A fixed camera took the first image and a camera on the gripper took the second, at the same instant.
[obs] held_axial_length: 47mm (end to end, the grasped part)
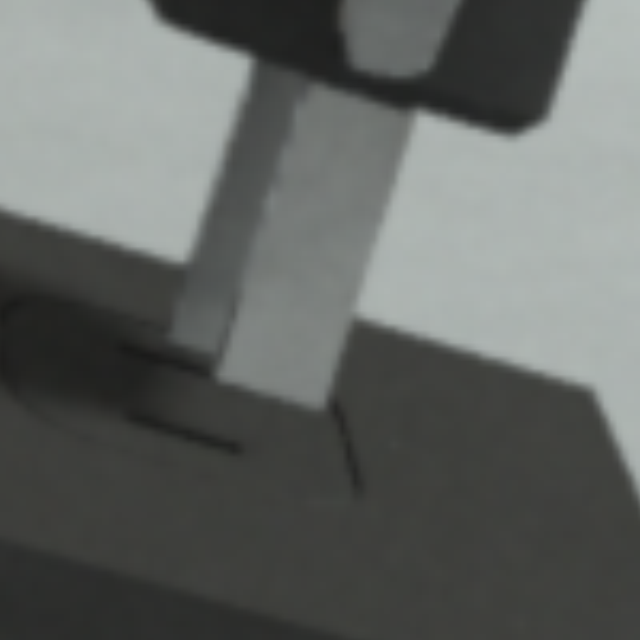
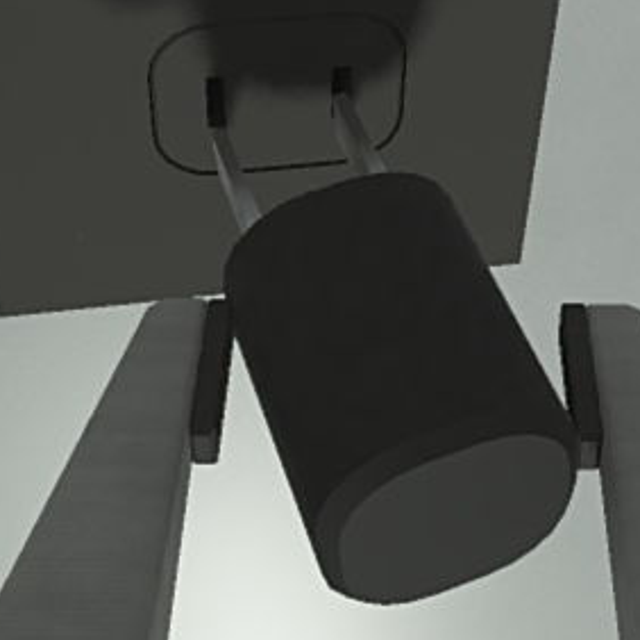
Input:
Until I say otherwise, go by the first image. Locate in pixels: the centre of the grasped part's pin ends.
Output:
[238, 378]
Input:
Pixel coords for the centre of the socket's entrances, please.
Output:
[178, 397]
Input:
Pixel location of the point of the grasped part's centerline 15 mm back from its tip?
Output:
[319, 126]
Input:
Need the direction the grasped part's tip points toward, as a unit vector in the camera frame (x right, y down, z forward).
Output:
[-0.31, 0.95, 0.07]
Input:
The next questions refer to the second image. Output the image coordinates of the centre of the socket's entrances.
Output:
[279, 96]
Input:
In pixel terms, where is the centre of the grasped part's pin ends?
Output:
[281, 131]
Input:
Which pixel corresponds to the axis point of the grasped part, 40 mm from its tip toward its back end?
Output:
[425, 451]
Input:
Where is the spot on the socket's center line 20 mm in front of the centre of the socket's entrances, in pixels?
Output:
[305, 243]
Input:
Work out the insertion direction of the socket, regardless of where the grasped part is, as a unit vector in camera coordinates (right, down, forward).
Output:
[-0.16, -0.65, 0.74]
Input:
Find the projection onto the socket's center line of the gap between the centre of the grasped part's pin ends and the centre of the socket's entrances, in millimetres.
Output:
2.1 mm
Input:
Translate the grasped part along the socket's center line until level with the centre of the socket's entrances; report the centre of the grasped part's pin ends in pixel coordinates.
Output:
[278, 117]
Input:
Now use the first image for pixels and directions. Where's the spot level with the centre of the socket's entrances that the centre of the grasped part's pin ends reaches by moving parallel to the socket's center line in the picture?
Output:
[227, 411]
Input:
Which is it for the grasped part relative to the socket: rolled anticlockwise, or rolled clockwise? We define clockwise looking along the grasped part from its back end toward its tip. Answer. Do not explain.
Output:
Anticlockwise
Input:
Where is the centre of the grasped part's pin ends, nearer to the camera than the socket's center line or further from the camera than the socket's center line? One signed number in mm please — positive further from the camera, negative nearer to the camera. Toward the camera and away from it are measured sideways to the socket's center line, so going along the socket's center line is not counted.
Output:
0.4
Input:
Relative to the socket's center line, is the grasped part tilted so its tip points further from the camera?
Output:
No
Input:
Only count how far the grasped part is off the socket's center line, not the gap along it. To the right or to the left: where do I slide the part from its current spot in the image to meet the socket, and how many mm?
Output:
To the left, 2.8 mm
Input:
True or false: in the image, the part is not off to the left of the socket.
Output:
True
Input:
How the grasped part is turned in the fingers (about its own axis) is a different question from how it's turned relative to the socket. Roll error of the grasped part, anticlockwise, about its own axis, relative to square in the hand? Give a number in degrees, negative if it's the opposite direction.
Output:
4.0
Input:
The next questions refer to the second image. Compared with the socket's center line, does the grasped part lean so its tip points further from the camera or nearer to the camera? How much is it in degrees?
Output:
Nearer, 1.4°
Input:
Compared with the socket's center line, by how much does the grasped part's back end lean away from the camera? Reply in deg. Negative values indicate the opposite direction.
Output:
1.4
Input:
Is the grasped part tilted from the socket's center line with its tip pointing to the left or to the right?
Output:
Left
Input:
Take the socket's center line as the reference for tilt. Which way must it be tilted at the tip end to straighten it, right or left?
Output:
right
